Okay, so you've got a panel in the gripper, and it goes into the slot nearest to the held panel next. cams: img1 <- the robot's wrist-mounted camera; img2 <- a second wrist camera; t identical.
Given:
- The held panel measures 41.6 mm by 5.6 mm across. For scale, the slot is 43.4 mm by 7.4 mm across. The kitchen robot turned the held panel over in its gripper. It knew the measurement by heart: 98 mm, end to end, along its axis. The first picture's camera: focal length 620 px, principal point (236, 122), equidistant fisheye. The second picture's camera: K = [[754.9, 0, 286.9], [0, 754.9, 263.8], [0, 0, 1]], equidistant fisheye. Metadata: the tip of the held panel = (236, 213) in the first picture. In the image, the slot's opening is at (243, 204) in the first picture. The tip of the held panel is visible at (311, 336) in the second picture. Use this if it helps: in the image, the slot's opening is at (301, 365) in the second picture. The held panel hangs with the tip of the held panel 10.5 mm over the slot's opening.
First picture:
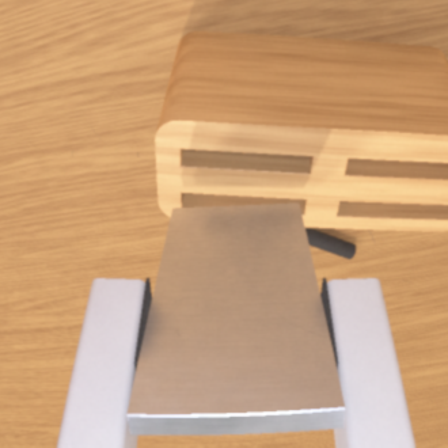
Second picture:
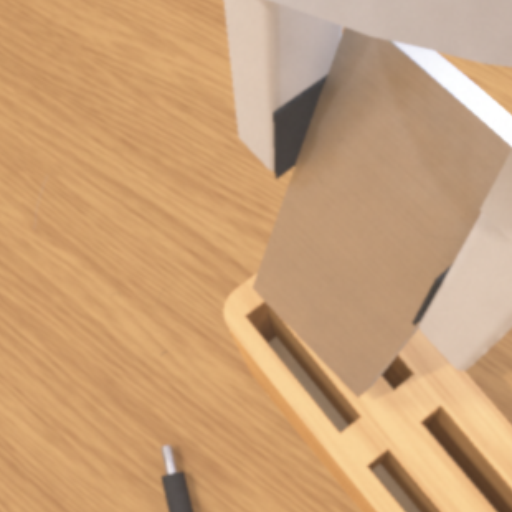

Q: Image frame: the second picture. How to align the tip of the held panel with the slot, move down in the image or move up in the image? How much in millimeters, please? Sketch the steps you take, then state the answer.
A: Tip at (311, 336), slot at (301, 365)
Gap along the axis ≈ 10.5 mm
Pushed straight in, it lands at (312, 346)
Its miss has a component of 18.3 px up in the image
Scale that way ≈ 3.45 px/mm
Offset = 18.3 / 3.45 = 5.3 mm
Answer: Down, 5.3 mm
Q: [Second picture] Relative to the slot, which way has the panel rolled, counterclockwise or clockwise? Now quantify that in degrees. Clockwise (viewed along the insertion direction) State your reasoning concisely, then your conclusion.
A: Across its tip, its midline runs from (259, 283) to (365, 392)
Matched to the slot, that would run from (264, 279) to (360, 396)
So it's rolled about 5° counterclockwise
Answer: Counterclockwise, 5°
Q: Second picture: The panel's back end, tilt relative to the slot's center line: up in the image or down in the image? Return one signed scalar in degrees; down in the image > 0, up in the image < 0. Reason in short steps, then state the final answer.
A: Tip at (311, 336)
50 mm back along its center line: (366, 235)
If it were straight, that would be at (303, 272)
The difference has a component of 39.5 px up in the image
At about 4.44 px/mm, that's 39.5 / 4.44 = 8.9 mm
Its back end leans asin(8.9 / 50) = 10° that way, so its tip points down in the image
Answer: -10
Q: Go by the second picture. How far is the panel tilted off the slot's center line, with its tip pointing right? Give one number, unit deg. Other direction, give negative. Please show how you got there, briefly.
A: Tip at (311, 336)
50 mm back along its center line: (366, 235)
If it were straight, that would be at (303, 272)
The difference has a component of 64.6 px right
At about 4.77 px/mm, that's 64.6 / 4.77 = 13.5 mm
Its back end leans asin(13.5 / 50) = 16° that way, so its tip points left
Answer: -16
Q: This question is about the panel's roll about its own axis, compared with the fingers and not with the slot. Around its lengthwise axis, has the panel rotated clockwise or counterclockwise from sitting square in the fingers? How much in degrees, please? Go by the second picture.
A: Counterclockwise, 3°
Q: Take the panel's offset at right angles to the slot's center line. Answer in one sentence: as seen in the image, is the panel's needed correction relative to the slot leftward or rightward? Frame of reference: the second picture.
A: Its needed correction is leftward.
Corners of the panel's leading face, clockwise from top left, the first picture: (172, 207), (299, 202), (299, 217), (174, 223)
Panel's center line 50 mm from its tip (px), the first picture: (236, 294)
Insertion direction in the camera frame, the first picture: [0.04, -0.57, 0.82]
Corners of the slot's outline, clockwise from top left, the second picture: (245, 315), (265, 300), (361, 416), (340, 433)
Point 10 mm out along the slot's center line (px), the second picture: (300, 356)
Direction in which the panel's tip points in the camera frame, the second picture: [-0.21, 0.51, 0.83]
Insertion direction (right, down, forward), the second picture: [0.06, 0.36, 0.93]
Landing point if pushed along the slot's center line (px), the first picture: (237, 192)
